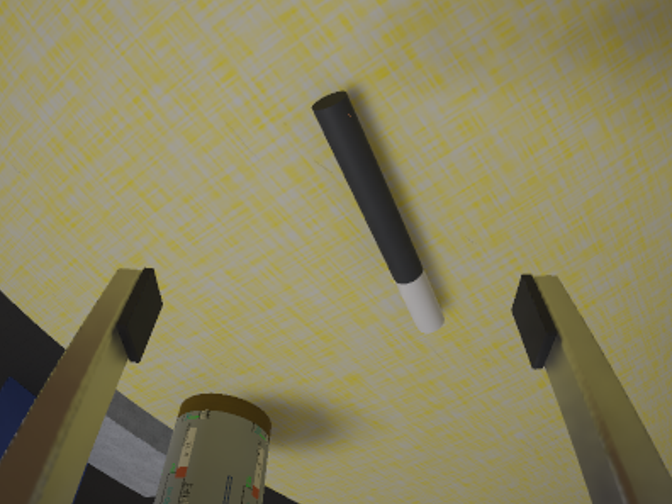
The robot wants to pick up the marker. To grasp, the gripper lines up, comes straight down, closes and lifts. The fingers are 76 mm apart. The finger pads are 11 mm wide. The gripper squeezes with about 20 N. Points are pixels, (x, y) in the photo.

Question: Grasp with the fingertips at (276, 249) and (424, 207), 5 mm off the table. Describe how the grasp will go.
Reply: It's held firmly, and lifts cleanly.
